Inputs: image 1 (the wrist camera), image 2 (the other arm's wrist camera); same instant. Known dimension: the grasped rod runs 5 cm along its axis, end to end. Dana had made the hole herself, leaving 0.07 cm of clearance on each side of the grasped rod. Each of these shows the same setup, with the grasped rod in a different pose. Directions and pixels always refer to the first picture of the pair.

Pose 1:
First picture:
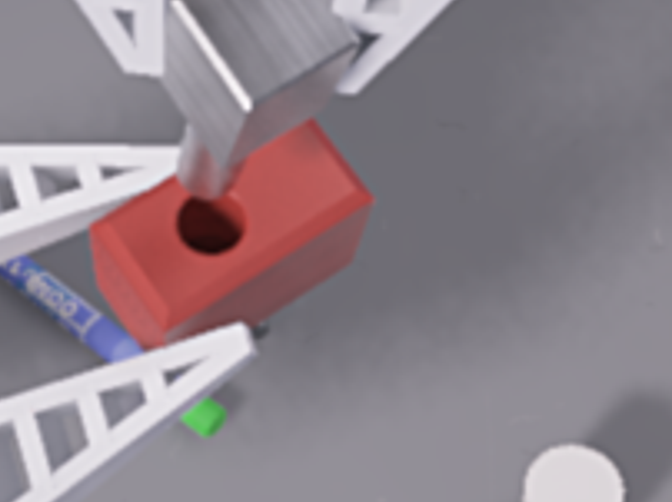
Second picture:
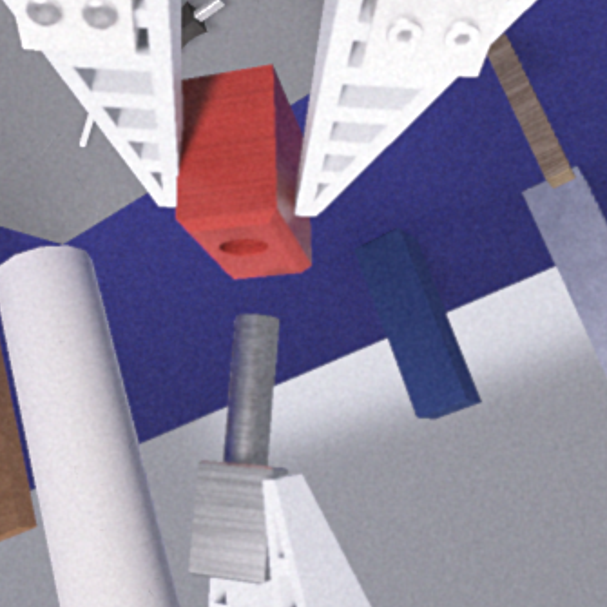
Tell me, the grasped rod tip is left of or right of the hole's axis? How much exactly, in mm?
1 mm left

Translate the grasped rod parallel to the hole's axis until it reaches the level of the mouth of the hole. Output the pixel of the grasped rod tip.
(205, 206)

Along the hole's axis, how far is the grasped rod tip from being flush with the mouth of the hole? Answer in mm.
15 mm

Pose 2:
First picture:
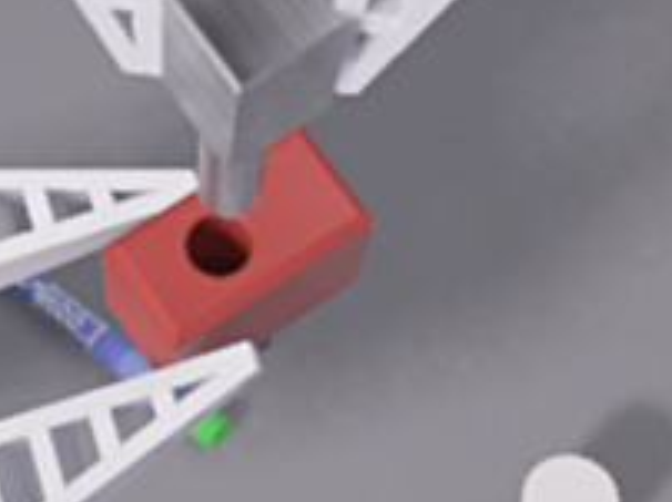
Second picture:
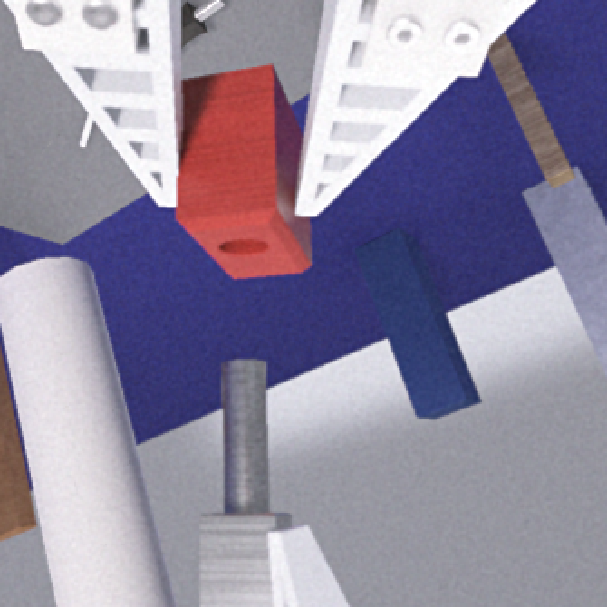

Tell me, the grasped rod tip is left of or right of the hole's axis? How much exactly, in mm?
1 mm right

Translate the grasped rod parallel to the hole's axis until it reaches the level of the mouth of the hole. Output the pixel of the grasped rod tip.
(223, 245)

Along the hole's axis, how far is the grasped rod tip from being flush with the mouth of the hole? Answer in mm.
24 mm

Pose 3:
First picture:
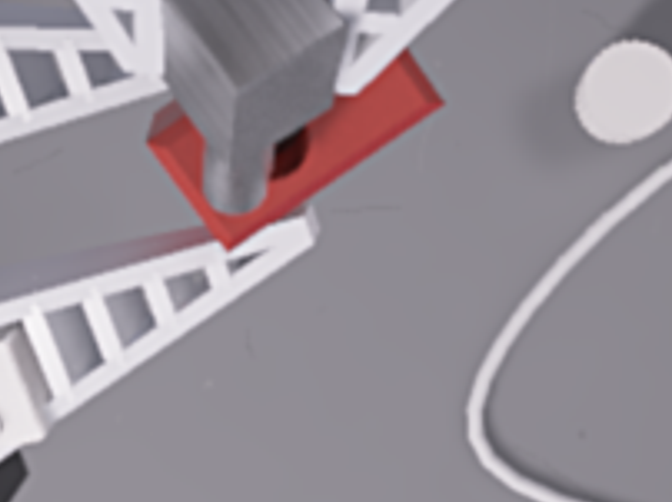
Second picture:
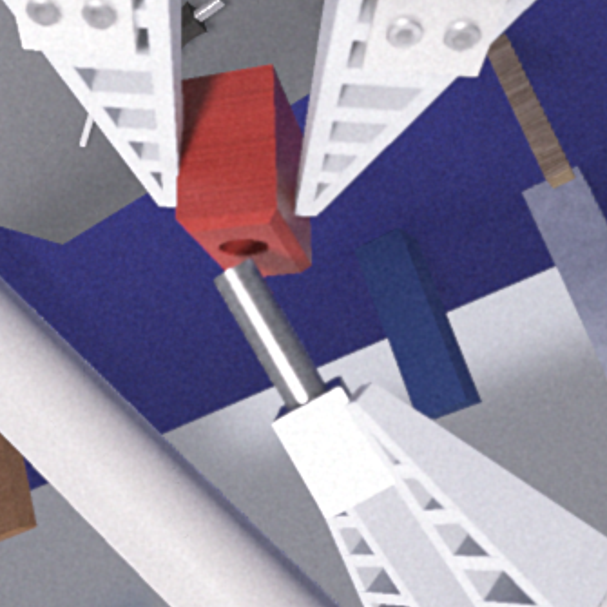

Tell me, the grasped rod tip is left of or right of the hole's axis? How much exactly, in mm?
5 mm left

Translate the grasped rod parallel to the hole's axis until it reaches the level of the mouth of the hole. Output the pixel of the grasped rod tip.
(234, 175)

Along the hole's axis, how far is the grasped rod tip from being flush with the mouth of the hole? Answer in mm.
7 mm

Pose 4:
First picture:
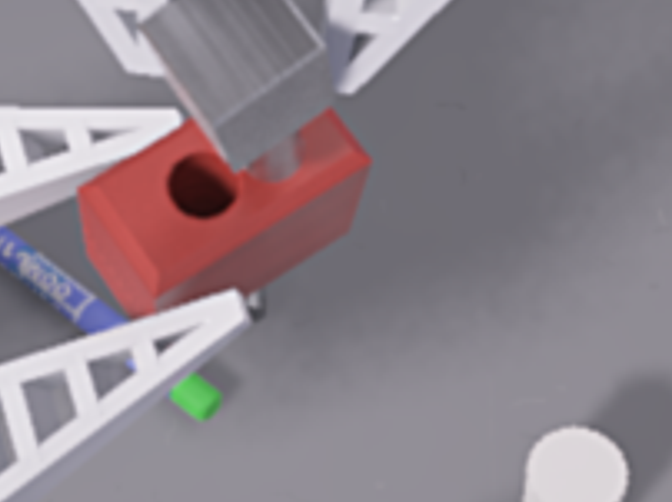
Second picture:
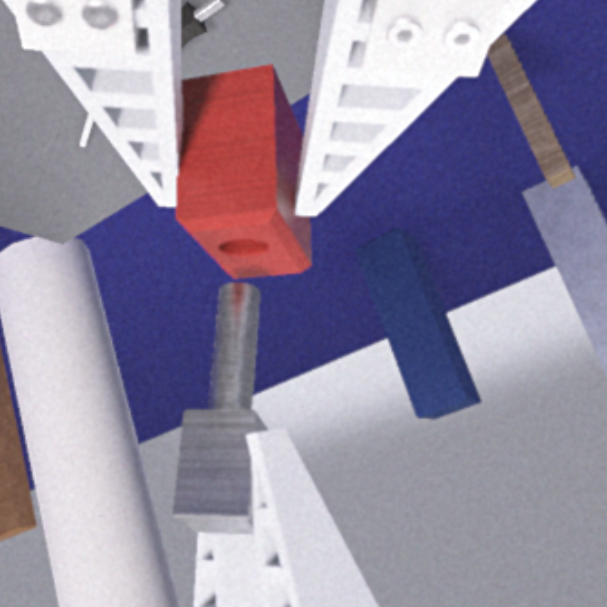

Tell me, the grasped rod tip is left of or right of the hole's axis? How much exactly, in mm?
9 mm right

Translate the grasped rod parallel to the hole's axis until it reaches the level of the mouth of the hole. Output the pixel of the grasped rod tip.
(269, 169)

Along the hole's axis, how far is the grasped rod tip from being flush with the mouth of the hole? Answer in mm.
7 mm

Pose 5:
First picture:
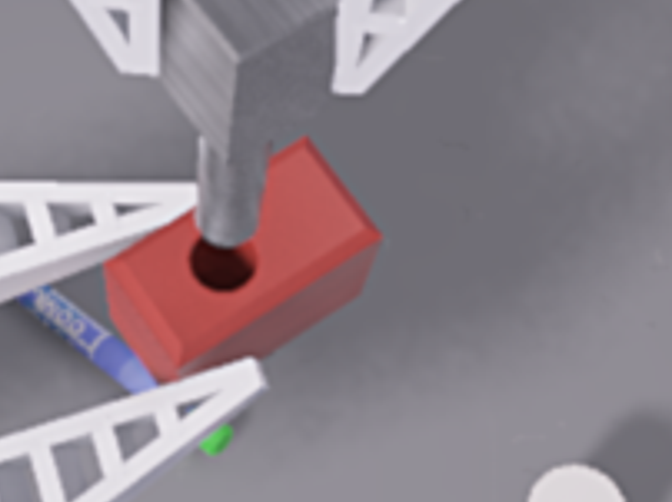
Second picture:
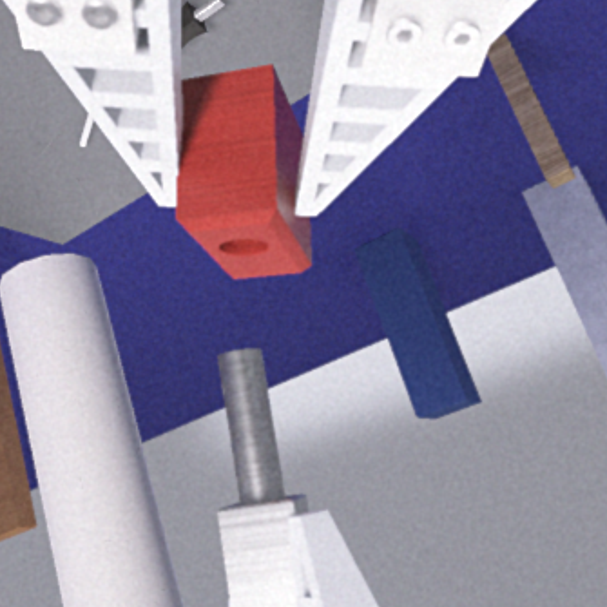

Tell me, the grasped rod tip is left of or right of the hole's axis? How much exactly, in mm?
0 mm

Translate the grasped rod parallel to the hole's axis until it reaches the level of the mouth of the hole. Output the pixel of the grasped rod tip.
(222, 268)

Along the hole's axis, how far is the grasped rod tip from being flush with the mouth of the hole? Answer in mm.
22 mm
